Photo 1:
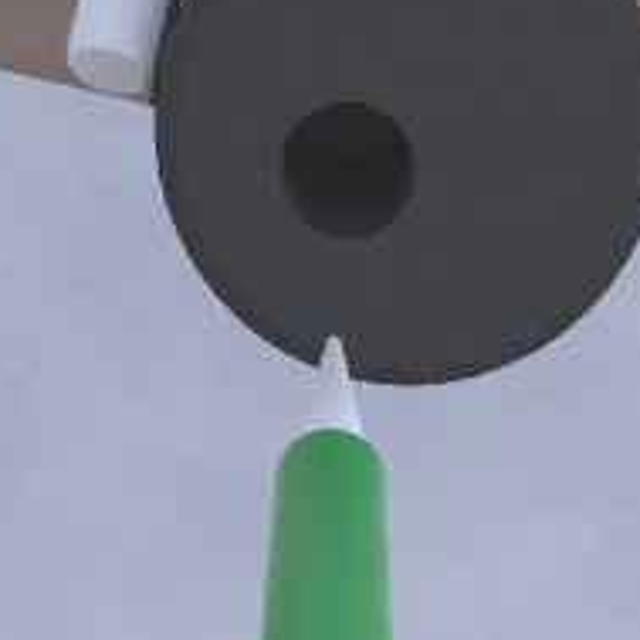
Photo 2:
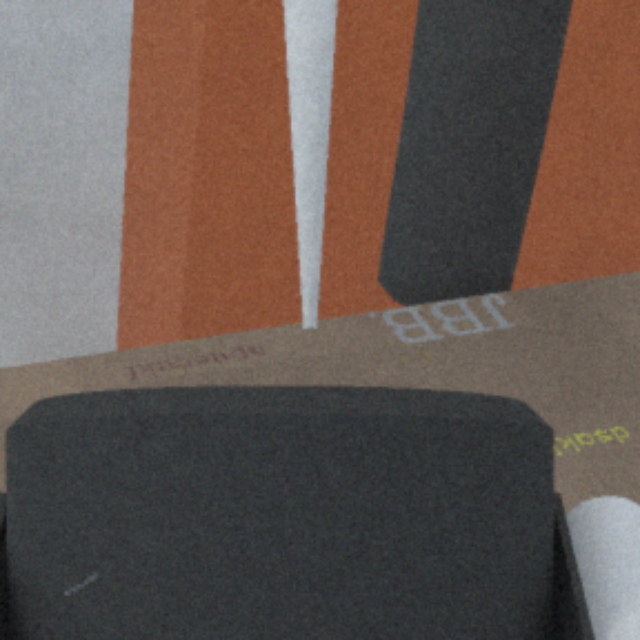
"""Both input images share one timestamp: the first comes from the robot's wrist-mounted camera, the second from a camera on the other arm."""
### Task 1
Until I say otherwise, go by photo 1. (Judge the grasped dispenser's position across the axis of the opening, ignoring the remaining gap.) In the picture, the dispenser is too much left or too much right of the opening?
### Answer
Too much left

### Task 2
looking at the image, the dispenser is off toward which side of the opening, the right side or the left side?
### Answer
the left side

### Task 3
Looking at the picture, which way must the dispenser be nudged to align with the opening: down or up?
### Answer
Up
